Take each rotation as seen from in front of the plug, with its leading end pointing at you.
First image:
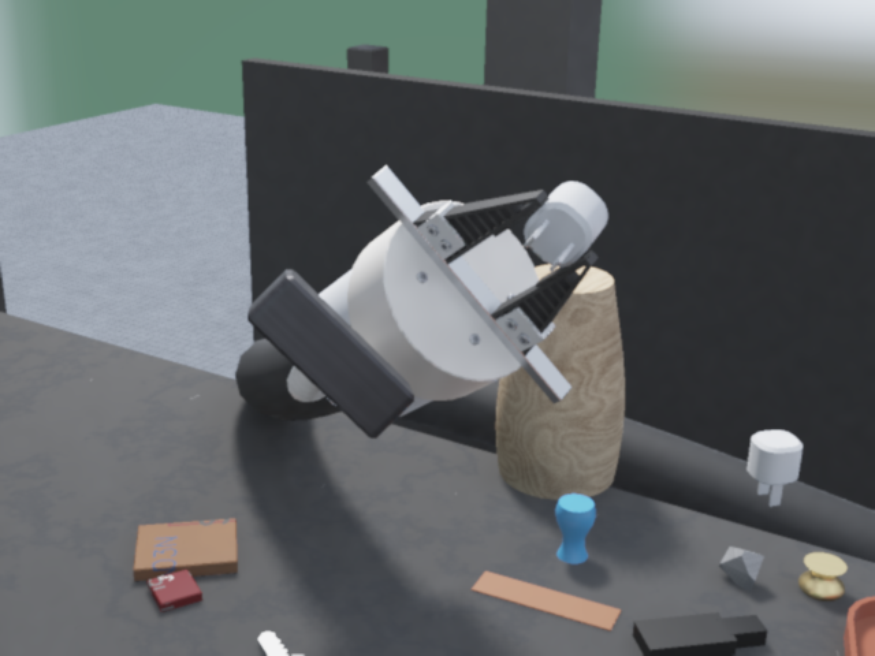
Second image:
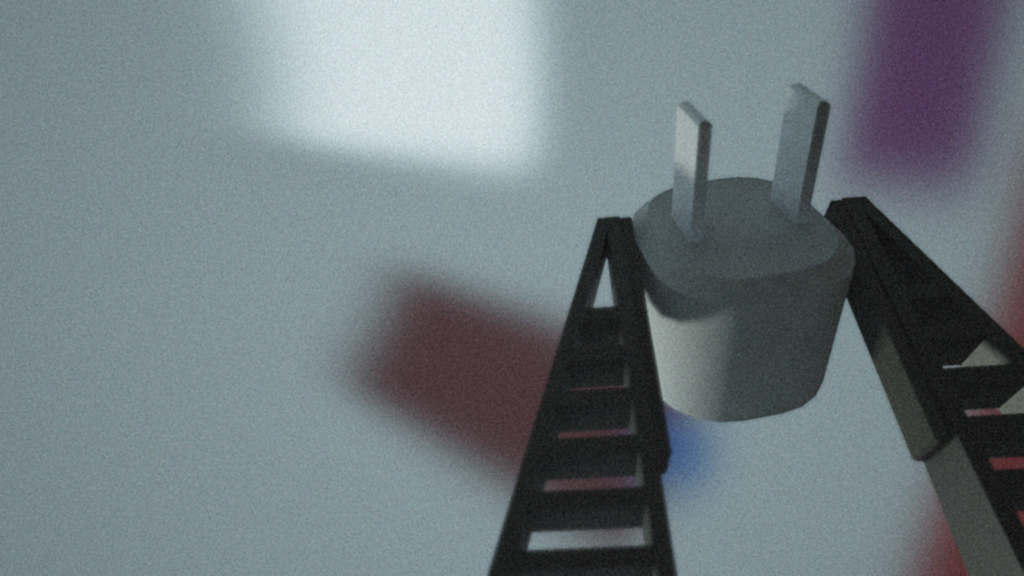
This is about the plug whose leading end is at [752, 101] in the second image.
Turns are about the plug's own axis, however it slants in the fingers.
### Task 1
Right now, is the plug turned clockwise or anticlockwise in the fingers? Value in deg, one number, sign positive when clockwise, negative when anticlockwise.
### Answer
-9
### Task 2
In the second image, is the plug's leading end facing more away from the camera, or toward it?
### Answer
toward
